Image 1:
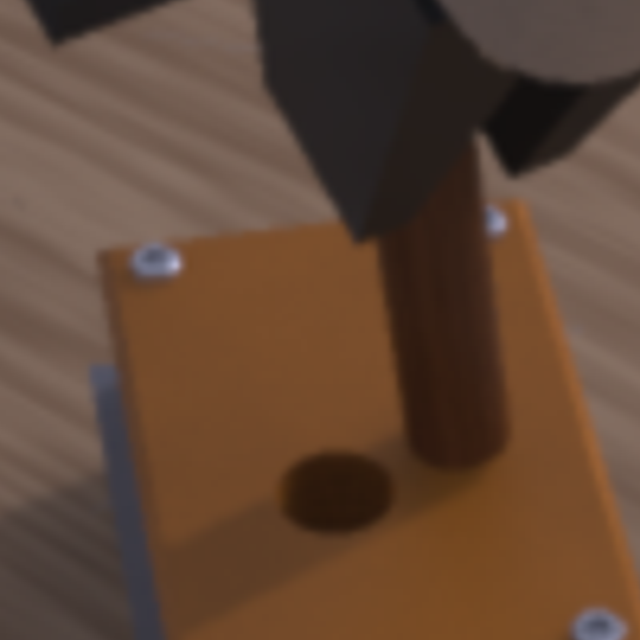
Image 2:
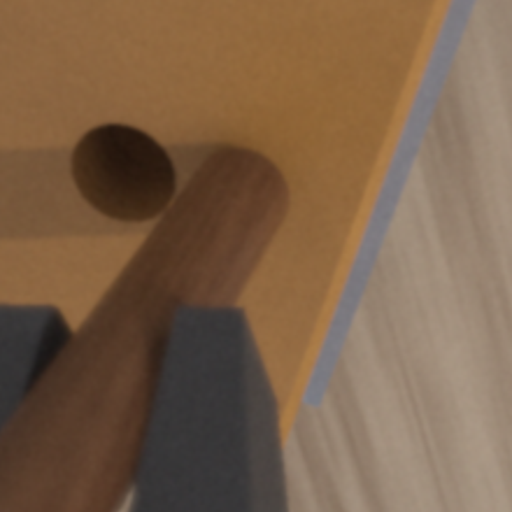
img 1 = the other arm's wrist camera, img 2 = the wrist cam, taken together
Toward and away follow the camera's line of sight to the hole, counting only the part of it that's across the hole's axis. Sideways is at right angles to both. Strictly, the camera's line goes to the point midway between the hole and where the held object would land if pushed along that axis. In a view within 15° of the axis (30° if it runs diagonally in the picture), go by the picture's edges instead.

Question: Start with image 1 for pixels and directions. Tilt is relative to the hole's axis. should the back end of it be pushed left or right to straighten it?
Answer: right
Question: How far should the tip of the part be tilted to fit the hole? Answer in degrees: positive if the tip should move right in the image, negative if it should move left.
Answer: -3°
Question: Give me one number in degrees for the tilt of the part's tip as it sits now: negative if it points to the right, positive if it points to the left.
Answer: -3°
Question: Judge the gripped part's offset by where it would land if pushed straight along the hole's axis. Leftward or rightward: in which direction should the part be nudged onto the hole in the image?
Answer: Leftward
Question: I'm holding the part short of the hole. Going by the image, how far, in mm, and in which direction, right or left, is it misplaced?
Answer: 11.8 mm, right
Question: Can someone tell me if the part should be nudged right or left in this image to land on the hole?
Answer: It should be nudged left.
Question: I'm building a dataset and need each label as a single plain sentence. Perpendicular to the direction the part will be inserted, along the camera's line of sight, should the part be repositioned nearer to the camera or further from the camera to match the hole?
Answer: It should be repositioned nearer to the camera.
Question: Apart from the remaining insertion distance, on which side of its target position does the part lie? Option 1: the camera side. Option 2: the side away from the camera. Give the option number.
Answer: 2
